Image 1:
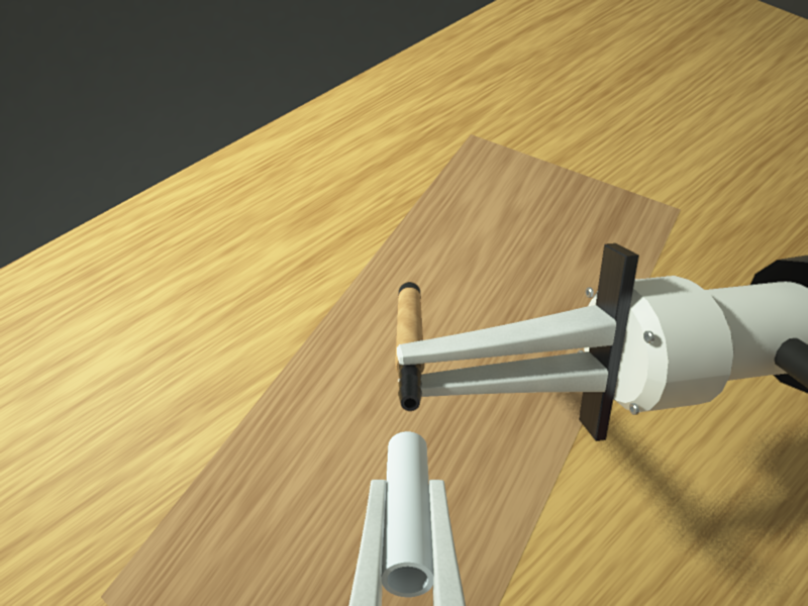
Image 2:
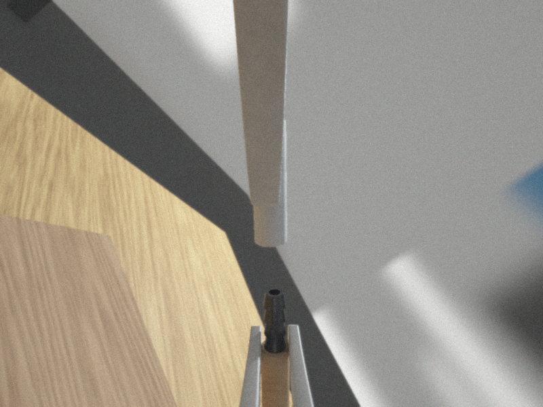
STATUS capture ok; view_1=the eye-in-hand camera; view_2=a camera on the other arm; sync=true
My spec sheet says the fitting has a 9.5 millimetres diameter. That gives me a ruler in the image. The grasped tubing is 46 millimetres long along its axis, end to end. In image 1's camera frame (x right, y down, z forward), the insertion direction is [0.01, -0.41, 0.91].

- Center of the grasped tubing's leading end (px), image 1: (407, 446)
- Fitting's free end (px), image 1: (410, 403)
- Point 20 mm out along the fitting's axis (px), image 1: (410, 439)
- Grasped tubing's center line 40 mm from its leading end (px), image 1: (407, 555)
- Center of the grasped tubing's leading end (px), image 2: (270, 241)
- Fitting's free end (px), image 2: (274, 292)
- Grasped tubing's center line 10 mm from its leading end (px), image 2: (270, 217)
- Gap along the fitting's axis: 22.0 mm
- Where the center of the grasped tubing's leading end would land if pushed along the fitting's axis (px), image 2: (271, 290)
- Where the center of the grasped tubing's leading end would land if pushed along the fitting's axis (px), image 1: (407, 406)
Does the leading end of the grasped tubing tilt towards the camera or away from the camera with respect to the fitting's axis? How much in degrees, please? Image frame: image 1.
0°
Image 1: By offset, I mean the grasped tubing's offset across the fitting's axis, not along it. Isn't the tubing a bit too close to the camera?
No
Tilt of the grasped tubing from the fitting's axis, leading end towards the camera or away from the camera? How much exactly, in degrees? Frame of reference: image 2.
0°
